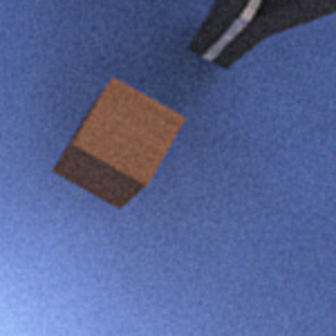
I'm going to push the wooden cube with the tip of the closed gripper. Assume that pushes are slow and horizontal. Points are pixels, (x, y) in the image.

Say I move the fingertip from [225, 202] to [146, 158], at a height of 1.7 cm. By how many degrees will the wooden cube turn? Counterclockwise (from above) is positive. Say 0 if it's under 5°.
0

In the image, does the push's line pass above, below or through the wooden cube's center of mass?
Through it

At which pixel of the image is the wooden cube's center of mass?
[116, 145]

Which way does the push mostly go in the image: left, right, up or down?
left
